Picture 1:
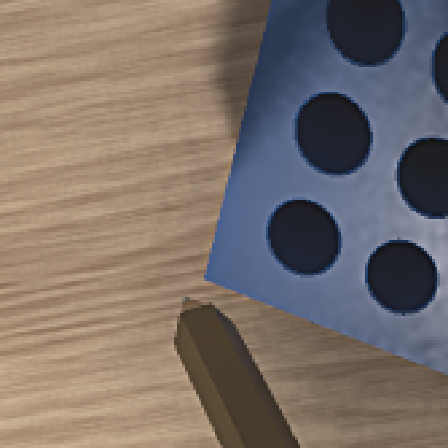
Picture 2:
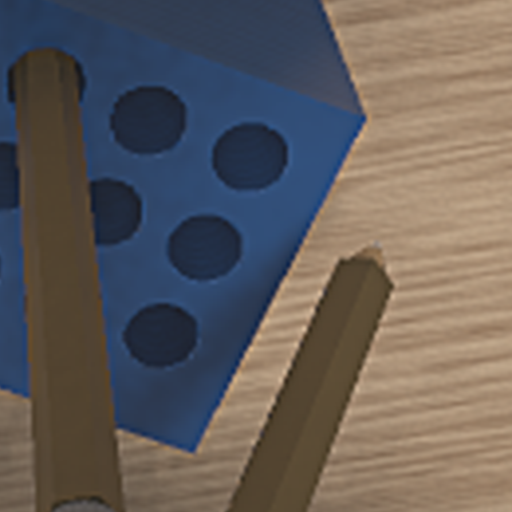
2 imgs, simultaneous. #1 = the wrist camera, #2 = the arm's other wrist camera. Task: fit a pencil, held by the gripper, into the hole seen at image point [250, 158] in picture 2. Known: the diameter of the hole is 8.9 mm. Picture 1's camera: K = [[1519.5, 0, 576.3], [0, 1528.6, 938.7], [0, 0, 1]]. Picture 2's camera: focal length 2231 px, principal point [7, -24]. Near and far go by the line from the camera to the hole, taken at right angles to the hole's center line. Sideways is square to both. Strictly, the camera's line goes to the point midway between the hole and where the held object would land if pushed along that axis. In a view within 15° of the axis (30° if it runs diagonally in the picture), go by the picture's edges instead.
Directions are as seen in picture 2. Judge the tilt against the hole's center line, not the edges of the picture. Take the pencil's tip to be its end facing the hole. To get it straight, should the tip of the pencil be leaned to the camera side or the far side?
Lean it 8° to the camera side.
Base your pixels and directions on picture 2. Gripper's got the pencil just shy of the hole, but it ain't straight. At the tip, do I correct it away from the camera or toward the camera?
Toward
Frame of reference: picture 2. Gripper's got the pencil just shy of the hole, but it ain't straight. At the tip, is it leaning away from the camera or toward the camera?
Away
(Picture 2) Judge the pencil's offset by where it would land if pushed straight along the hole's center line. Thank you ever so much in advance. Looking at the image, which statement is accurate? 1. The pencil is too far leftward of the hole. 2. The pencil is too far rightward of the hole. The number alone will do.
2
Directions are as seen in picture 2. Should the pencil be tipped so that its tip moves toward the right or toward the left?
Its tip should move toward the left.
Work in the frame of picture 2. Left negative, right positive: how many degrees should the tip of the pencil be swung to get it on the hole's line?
-19°
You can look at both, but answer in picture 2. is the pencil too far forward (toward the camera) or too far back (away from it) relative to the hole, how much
too far back, 3.8 mm
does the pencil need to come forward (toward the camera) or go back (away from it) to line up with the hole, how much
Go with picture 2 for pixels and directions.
forward, 3.8 mm
